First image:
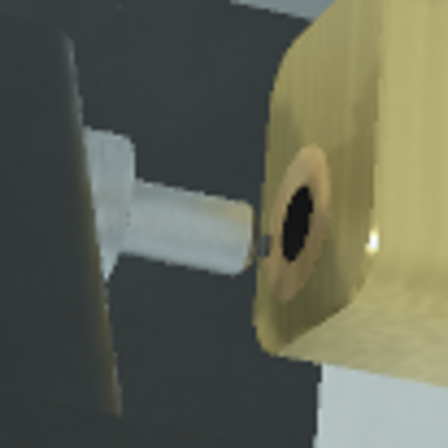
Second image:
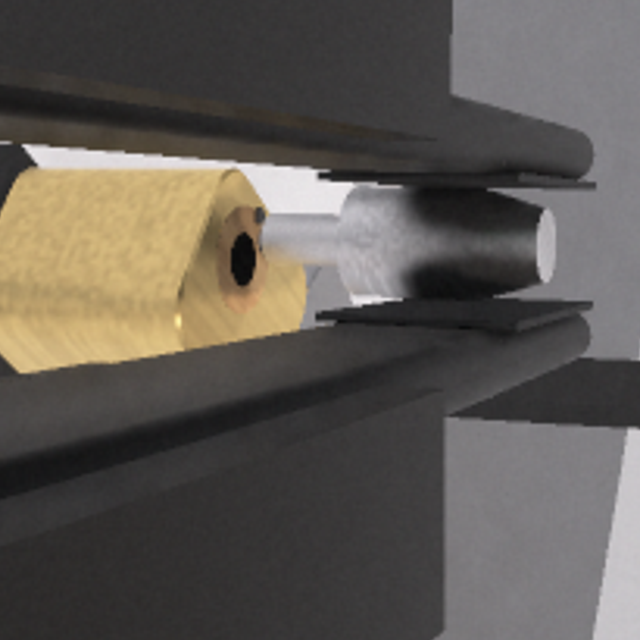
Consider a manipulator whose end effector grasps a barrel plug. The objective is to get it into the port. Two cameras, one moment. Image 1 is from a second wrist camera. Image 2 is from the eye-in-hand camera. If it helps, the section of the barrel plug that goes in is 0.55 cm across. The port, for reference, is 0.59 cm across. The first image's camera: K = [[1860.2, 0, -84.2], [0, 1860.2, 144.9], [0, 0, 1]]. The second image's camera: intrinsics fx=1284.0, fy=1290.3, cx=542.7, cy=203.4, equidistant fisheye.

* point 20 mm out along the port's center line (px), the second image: (413, 265)
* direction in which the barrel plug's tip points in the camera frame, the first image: [0.97, 0.20, 0.14]
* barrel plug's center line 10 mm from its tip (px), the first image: (122, 215)
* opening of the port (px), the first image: (297, 223)
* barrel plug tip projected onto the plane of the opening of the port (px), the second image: (243, 237)
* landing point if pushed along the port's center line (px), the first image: (286, 249)
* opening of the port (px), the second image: (243, 259)
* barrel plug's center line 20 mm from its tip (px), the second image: (439, 243)
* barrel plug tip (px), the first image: (249, 241)
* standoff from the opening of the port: 3 mm
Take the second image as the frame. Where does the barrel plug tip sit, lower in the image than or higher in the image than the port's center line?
higher
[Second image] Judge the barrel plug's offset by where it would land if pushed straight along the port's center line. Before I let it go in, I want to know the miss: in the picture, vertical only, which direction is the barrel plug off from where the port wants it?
Up
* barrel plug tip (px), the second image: (266, 238)
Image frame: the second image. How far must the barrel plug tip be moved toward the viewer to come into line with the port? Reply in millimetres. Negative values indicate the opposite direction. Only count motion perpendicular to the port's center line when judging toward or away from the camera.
0
